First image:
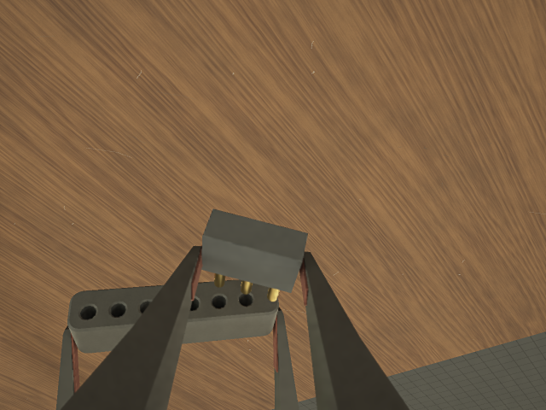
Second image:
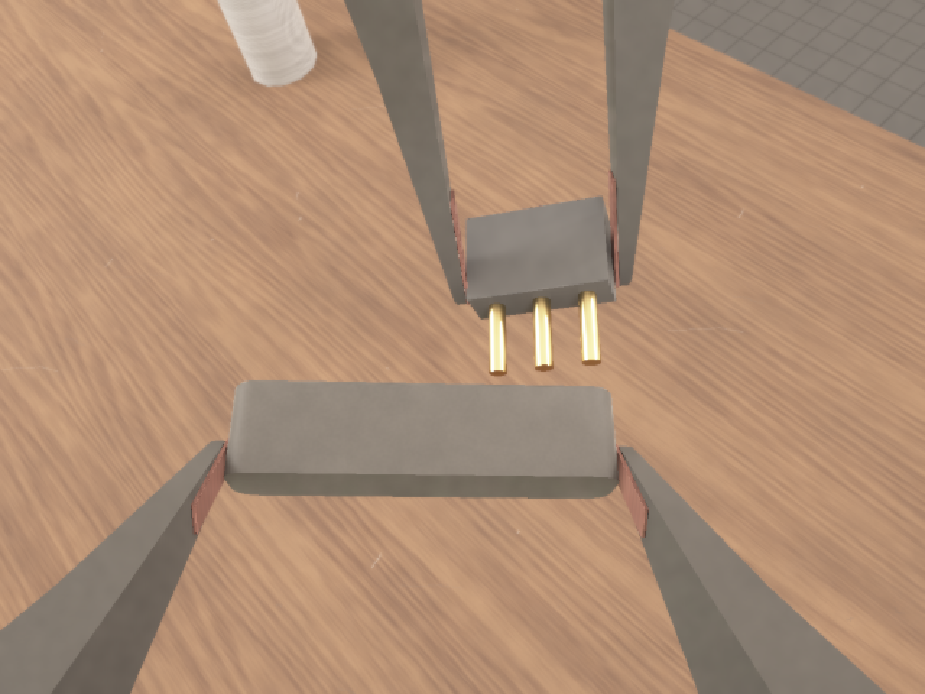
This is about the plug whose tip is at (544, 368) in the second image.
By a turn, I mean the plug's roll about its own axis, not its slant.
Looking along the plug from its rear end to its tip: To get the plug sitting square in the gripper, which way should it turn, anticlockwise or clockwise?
Anticlockwise
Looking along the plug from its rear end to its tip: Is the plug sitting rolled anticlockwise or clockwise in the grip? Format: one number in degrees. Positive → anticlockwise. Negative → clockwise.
-11
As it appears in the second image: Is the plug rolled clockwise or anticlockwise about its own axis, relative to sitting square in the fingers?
Anticlockwise
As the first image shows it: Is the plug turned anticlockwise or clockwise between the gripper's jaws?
Clockwise
